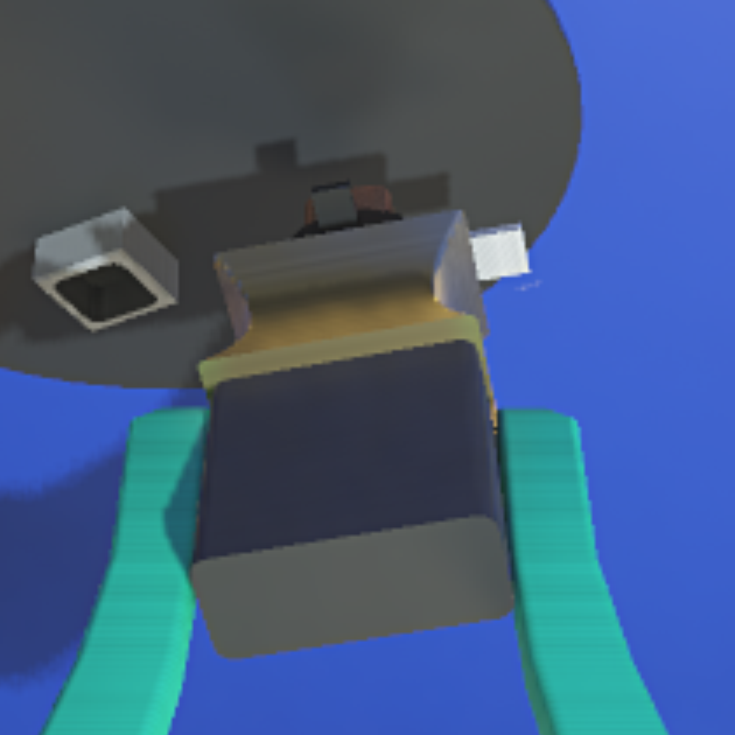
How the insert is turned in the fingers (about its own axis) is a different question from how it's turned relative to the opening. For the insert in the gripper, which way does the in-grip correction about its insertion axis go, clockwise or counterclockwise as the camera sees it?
clockwise

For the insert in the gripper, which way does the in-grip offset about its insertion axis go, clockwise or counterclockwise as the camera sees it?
counterclockwise

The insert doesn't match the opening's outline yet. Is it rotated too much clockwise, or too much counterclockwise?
It's rotated too much clockwise.

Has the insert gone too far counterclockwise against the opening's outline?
No

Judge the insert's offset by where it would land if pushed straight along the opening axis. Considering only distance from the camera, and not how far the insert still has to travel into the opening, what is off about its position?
It is too close to the camera

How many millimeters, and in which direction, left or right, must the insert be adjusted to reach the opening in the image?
29 mm, left

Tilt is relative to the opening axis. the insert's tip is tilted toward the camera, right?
no

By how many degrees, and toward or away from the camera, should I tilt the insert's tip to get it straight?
22 degrees, toward the camera.

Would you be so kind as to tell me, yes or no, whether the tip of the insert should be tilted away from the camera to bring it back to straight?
No

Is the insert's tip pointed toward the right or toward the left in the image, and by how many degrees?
Toward the right, 3°
